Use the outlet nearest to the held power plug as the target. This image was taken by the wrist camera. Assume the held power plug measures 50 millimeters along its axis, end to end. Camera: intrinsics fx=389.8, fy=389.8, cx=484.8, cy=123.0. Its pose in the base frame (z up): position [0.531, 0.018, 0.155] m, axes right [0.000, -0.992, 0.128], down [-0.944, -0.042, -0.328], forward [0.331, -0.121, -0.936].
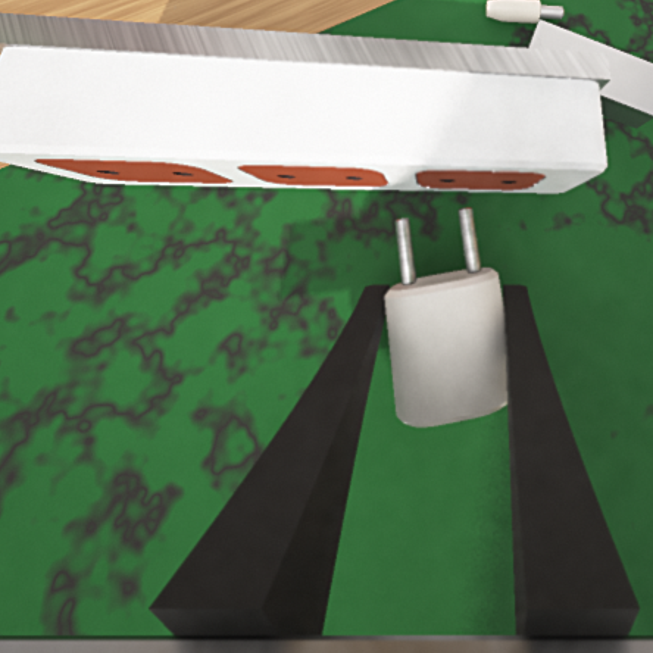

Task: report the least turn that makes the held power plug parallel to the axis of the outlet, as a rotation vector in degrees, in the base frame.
[0, 4, -10]

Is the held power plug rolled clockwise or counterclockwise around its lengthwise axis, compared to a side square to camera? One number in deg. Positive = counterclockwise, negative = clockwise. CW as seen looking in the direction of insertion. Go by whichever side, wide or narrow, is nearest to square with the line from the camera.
7

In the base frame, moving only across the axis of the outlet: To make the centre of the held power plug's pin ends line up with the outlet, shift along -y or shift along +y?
-y

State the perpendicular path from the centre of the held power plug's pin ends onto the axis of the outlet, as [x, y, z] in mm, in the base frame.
[0.0, -13.3, 2.5]

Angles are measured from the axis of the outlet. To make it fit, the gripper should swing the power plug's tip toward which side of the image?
Right

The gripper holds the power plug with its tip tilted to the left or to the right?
The tip is tilted to the left.

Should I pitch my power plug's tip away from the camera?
Yes.

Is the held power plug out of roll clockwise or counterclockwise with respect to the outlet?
Counterclockwise

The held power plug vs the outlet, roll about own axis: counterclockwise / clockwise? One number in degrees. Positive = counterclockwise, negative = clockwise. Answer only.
7

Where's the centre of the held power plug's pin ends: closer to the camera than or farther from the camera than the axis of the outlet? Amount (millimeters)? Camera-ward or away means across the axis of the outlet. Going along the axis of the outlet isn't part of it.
Hard to tell from this view: somewhere between 0.0 mm and 10.0 mm farther. I'd look again from closer, or from another side.

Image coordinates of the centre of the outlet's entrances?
(478, 181)

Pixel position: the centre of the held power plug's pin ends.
(433, 213)

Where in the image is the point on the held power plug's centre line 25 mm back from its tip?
(445, 302)

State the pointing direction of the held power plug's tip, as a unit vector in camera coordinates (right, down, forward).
[-0.17, -0.96, 0.24]

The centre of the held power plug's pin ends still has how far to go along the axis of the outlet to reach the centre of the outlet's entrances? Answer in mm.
9.6 mm

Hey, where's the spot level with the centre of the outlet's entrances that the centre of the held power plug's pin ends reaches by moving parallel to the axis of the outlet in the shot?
(434, 181)
